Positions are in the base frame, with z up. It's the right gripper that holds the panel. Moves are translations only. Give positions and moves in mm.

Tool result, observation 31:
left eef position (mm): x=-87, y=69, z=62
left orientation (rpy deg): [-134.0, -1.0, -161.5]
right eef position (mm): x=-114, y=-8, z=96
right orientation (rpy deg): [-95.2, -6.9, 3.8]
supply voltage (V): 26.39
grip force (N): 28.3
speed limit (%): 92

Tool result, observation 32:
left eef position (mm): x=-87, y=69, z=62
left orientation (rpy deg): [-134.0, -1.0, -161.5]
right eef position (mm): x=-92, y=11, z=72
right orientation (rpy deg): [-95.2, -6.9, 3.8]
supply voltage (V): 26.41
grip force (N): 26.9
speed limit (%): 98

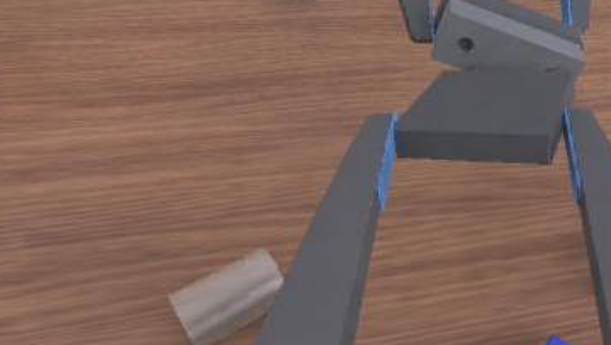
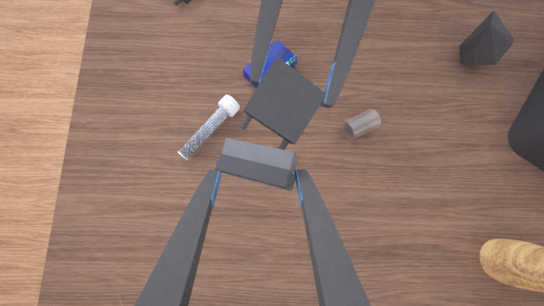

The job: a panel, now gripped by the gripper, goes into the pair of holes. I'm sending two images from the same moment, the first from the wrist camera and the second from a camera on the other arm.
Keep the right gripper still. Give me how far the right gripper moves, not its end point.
x=0, y=0, z=0
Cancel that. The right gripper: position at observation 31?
x=-114, y=-8, z=96
